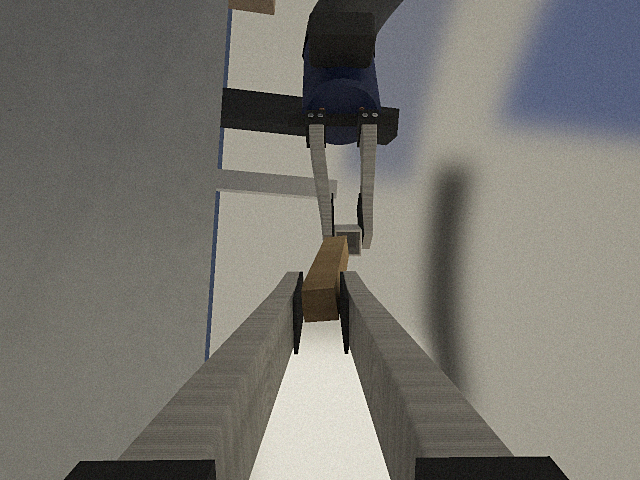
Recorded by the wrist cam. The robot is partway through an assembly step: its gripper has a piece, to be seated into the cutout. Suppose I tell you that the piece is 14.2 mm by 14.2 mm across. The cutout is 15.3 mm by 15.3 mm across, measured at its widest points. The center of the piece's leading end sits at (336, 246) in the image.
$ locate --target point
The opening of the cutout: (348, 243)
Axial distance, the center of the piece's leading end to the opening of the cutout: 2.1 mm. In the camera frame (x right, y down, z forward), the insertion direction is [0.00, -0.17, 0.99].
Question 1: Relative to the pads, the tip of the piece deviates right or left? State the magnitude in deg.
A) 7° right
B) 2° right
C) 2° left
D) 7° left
A
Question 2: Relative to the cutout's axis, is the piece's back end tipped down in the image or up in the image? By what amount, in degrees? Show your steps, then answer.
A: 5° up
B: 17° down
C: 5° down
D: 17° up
Tip at (336, 246)
50 mm back along its center line: (328, 273)
If it were straight, that would be at (340, 265)
The difference has a component of 8.1 px down in the image
At about 1.89 px/mm, that's 8.1 / 1.89 = 4.3 mm
Its back end leans asin(4.3 / 50) = 5° that way, so its tip points up in the image
Final answer: C
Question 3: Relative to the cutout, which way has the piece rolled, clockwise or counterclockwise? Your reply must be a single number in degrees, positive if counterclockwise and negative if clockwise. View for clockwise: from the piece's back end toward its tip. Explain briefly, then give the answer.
Across its tip, its midline runs from (326, 248) to (347, 245)
Matched to the cutout, that would run from (326, 246) to (347, 247)
So it's rolled about 7° counterclockwise
Final answer: +7
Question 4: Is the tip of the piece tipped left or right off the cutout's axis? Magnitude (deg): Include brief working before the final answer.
Tip at (336, 246)
50 mm back along its center line: (328, 273)
If it were straight, that would be at (340, 265)
The difference has a component of 11.7 px left
At about 1.95 px/mm, that's 11.7 / 1.95 = 6.0 mm
Its back end leans asin(6.0 / 50) = 7° that way, so its tip points right
Final answer: Right, 7°
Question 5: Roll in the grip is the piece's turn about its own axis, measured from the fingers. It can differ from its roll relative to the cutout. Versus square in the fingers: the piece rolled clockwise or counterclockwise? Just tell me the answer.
Counterclockwise
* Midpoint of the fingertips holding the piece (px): (321, 293)
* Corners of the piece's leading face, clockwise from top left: (324, 237), (346, 235), (348, 256), (327, 258)
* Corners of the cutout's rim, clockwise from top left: (336, 232), (359, 231), (359, 254), (336, 254)
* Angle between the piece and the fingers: 8°
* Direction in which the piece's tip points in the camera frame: [0.12, -0.25, 0.96]
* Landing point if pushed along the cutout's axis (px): (336, 246)
